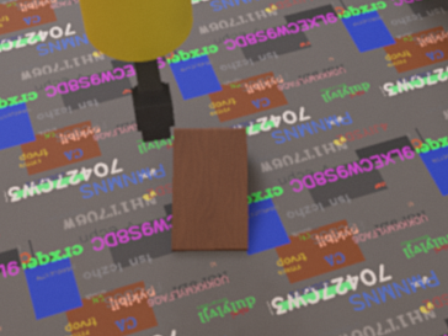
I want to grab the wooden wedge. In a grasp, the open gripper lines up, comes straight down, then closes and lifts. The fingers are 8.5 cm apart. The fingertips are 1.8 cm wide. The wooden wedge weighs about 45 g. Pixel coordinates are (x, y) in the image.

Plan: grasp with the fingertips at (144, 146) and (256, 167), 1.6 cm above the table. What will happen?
It's held firmly, and lifts cleanly.
